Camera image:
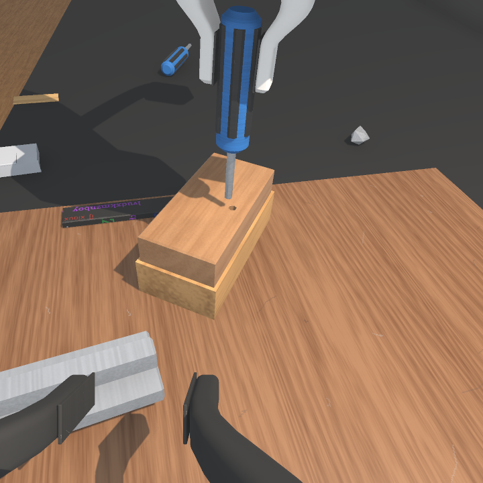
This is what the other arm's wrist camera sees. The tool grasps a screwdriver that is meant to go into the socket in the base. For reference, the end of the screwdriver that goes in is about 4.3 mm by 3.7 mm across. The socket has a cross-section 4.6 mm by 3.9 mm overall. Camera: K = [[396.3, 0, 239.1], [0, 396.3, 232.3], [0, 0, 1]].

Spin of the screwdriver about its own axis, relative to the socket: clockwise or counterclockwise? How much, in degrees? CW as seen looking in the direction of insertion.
Hard to tell from this view: probably between 20° clockwise and 28° counterclockwise. A closer look or another angle would help.
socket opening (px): (232, 207)
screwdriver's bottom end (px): (228, 197)
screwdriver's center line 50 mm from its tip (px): (234, 109)
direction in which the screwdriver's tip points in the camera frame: [-0.08, 0.74, 0.67]
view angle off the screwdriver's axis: 53°
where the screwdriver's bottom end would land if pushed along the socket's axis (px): (227, 207)
